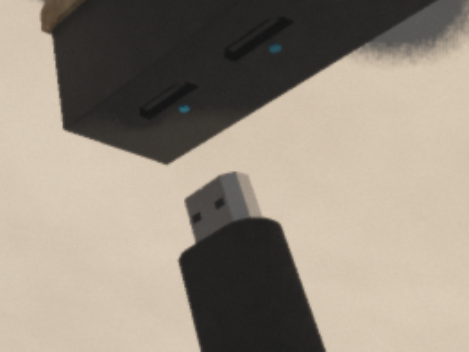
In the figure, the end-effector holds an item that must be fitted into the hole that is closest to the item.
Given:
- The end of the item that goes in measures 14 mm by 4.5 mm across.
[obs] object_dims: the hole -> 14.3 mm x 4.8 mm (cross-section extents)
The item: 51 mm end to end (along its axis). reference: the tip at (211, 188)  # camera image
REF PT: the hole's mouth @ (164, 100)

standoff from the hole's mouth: 20.8 mm
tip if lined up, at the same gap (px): (188, 200)
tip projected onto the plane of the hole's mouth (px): (184, 87)

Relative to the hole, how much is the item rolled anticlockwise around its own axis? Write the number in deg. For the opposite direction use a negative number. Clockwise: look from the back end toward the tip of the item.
7

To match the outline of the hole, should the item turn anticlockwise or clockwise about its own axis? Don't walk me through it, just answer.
clockwise

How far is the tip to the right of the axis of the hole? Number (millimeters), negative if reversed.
4.3

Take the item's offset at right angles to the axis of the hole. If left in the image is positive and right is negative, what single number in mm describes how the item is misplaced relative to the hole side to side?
-4.3 mm

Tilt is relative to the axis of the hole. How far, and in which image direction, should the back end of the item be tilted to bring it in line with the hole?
2° to the left

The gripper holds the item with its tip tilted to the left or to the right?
The tip is tilted to the left.

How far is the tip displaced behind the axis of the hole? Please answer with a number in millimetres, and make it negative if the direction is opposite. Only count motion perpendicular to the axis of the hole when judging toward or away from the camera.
-3.5

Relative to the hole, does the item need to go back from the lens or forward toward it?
Back from the lens, 3.5 mm.
